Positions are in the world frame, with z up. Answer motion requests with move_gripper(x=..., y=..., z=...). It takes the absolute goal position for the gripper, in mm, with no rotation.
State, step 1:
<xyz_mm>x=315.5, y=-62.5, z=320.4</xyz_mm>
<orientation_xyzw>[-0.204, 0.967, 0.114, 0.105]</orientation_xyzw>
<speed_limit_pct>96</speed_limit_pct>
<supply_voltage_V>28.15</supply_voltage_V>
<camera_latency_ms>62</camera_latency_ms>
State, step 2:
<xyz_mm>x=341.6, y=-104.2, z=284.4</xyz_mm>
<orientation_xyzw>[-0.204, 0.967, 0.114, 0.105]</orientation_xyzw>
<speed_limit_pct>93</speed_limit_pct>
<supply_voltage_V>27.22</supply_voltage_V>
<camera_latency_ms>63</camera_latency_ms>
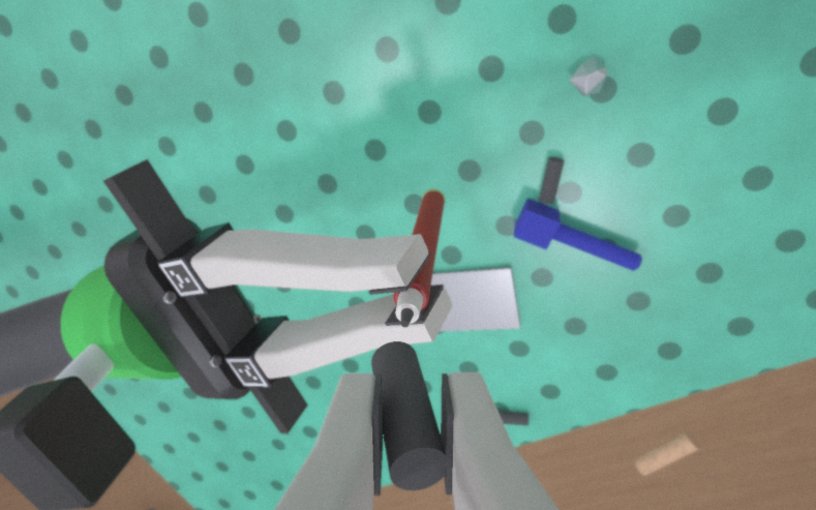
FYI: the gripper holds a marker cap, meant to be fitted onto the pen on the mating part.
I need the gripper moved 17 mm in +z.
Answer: move_gripper(x=341.6, y=-104.2, z=301.4)
